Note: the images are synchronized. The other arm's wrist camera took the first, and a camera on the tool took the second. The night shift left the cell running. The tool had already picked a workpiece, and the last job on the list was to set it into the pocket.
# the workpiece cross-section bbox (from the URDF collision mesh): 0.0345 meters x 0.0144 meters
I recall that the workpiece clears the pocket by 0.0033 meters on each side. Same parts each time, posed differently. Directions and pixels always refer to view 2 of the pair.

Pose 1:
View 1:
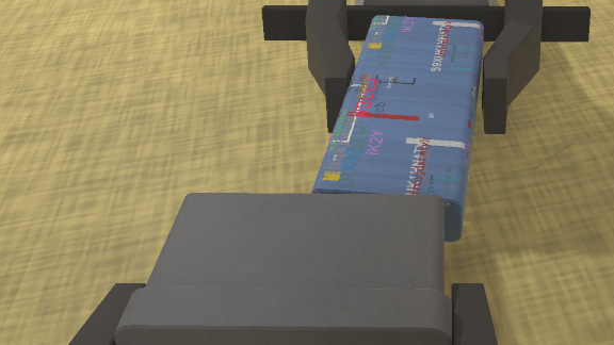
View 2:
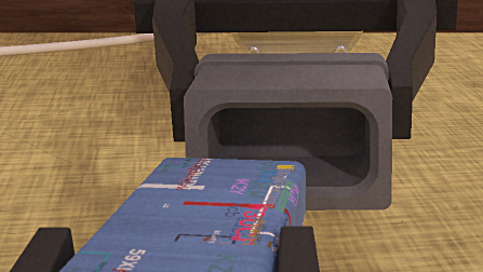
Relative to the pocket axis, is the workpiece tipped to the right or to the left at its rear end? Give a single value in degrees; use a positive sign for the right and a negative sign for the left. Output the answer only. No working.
-6.2
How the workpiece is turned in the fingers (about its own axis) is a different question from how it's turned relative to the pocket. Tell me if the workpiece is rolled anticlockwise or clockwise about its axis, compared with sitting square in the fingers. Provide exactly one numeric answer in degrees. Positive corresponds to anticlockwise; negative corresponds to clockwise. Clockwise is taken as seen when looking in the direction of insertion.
-0.1
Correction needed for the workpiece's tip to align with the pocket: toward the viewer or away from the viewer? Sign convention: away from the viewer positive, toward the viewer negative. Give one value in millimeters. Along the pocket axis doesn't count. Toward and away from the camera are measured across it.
-7
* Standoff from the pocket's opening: 13 mm

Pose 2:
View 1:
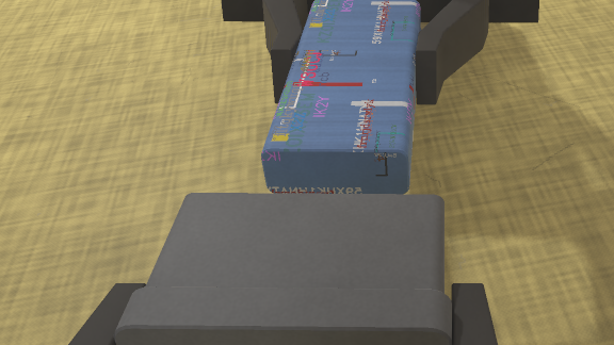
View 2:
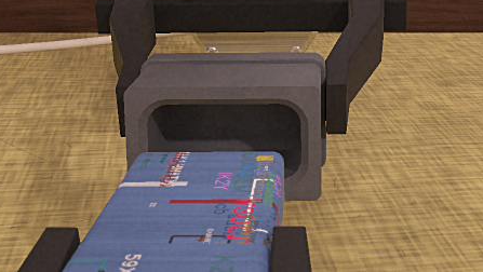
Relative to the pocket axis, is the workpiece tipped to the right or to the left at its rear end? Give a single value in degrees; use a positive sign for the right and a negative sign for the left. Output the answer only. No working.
0.0
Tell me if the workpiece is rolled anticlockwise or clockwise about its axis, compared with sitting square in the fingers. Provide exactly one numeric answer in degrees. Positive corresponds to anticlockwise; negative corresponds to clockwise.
0.0
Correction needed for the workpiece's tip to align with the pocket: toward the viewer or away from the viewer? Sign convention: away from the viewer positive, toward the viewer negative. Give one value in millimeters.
0
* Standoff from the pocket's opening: 23 mm

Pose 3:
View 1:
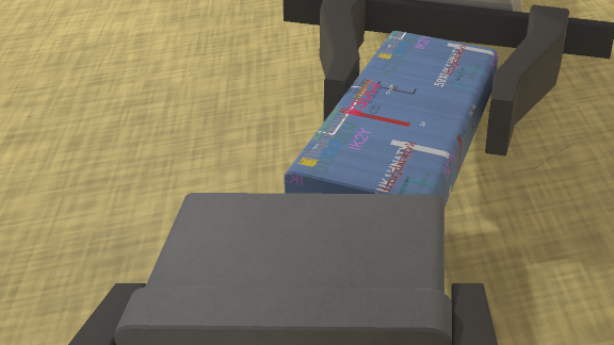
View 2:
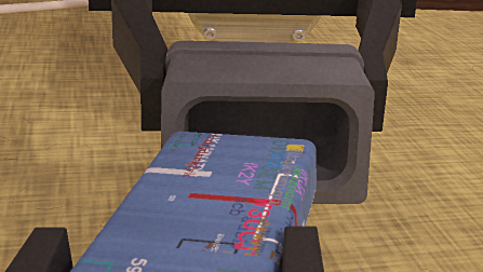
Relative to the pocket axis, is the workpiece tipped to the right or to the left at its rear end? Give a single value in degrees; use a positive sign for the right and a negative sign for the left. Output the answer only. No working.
-14.8
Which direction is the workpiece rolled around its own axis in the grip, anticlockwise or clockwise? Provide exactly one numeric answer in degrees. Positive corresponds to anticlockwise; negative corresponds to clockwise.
-0.1
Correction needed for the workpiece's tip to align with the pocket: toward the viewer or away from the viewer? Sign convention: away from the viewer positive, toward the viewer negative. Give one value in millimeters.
1
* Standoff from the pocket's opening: 10 mm
